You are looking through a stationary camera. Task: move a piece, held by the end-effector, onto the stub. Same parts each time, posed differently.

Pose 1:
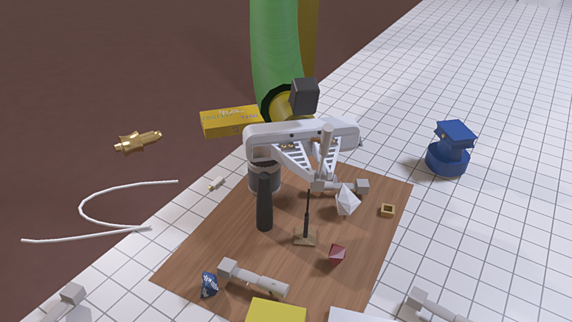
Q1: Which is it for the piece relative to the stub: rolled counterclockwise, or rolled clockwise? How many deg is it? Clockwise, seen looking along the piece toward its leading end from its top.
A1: counterclockwise, 1°

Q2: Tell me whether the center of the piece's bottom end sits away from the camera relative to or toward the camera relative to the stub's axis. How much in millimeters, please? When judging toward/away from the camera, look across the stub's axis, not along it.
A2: toward, 0.2 mm

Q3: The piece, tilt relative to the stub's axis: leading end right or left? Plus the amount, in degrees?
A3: left, 4°

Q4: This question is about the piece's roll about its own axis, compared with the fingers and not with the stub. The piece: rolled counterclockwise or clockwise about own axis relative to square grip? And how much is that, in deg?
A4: clockwise, 17°

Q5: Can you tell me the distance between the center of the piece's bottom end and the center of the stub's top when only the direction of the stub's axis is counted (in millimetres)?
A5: 6.9 mm

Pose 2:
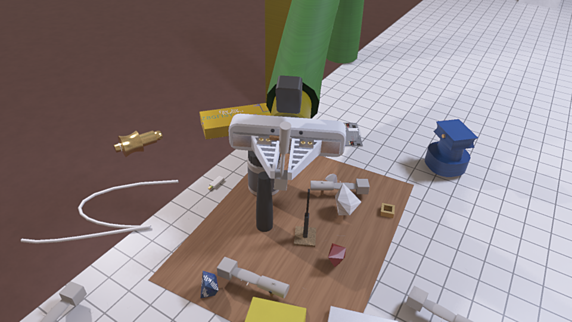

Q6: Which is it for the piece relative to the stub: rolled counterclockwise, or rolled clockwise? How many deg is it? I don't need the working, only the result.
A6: 0°

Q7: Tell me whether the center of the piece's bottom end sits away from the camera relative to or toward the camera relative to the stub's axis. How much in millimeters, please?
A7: away, 2.3 mm

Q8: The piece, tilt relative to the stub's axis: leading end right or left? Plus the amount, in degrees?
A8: left, 2°

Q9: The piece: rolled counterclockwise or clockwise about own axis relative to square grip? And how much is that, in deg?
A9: counterclockwise, 1°

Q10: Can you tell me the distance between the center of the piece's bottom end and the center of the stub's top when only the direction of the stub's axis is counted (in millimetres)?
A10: 3.2 mm

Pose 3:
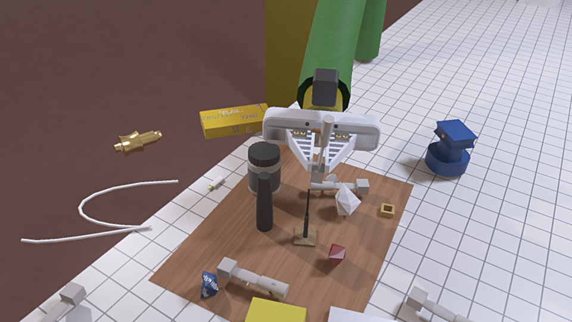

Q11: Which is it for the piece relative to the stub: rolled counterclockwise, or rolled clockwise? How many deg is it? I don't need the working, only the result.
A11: clockwise, 1°

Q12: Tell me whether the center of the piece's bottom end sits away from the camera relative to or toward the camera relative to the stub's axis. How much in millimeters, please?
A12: away, 7.3 mm

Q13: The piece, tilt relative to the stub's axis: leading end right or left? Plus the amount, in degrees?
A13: left, 5°

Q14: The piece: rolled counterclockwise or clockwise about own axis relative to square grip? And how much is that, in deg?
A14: 0°

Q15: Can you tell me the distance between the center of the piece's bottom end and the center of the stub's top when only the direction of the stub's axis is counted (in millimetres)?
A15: 12.6 mm

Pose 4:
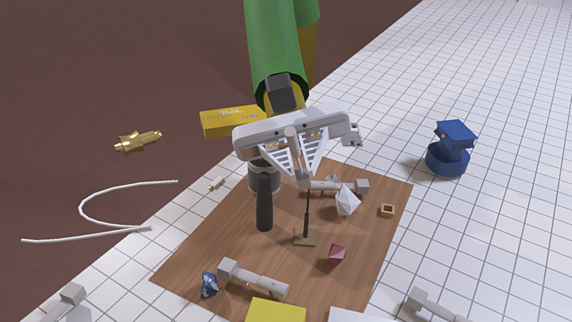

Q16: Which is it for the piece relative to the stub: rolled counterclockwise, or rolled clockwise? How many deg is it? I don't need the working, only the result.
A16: counterclockwise, 13°

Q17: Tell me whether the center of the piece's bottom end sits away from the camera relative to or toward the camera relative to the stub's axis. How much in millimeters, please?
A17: away, 0.9 mm

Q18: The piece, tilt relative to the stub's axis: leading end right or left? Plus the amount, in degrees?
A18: right, 13°

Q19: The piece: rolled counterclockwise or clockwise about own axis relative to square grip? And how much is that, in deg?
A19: 0°

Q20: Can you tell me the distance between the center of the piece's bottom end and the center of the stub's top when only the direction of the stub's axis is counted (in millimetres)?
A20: 8.4 mm

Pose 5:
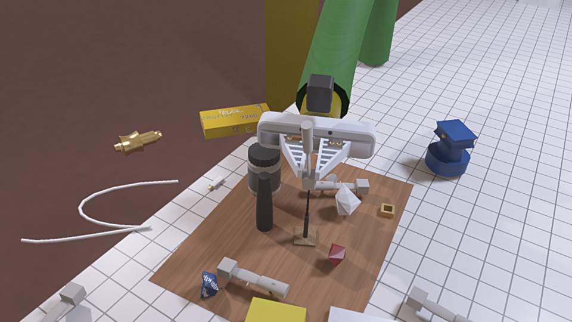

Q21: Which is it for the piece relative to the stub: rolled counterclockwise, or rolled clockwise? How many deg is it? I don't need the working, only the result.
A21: clockwise, 4°

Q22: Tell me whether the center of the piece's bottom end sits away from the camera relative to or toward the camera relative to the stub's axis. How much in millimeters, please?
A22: toward, 1.3 mm

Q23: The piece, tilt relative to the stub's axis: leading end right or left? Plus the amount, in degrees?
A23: right, 5°

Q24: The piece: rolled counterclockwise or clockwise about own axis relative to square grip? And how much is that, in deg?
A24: 0°

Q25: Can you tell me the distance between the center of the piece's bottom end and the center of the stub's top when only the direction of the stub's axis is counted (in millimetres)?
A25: 9.3 mm

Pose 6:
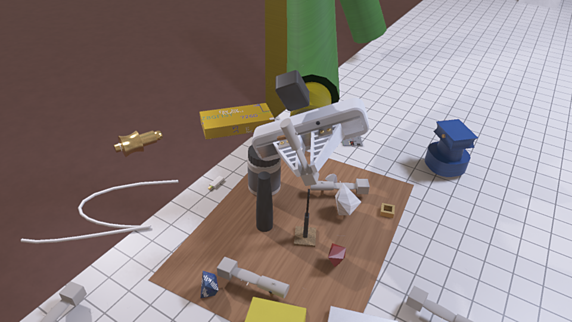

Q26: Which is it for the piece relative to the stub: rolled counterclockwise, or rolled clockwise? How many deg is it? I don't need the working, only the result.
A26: clockwise, 7°

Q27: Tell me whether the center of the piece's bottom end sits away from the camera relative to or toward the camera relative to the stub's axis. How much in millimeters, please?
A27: away, 0.6 mm

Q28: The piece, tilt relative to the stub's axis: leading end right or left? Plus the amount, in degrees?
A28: right, 24°

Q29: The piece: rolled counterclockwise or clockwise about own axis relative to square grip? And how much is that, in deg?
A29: clockwise, 7°

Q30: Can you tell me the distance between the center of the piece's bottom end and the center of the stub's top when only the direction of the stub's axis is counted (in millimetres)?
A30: 15.0 mm

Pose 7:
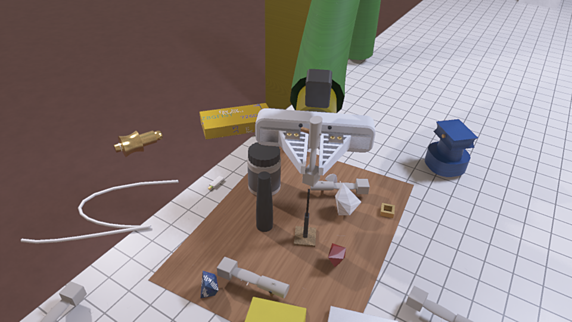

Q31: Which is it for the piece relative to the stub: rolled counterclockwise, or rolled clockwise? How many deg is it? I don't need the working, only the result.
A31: clockwise, 25°

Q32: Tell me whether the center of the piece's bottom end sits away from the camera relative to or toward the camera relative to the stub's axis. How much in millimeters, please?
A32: 0.0 mm

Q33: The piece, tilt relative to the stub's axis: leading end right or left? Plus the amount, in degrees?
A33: 0°

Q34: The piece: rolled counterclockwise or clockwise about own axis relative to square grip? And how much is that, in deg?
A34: clockwise, 25°

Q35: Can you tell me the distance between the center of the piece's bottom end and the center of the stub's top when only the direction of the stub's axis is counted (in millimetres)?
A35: 14.5 mm

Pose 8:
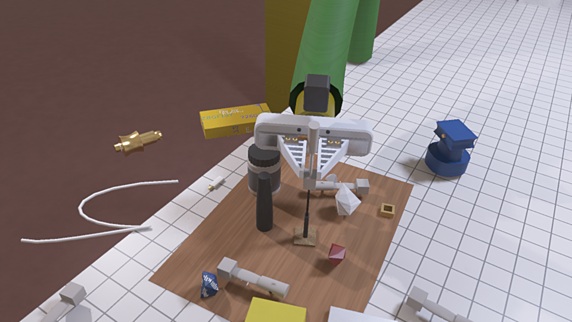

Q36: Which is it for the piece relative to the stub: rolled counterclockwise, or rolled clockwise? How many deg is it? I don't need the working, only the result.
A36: 0°

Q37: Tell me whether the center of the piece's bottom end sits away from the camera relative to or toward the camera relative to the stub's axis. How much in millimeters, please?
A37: 0.0 mm

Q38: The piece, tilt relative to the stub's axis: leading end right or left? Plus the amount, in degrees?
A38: 0°

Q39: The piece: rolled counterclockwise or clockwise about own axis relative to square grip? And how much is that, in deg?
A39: 0°

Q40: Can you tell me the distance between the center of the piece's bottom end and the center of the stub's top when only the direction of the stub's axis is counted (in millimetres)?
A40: 8.3 mm
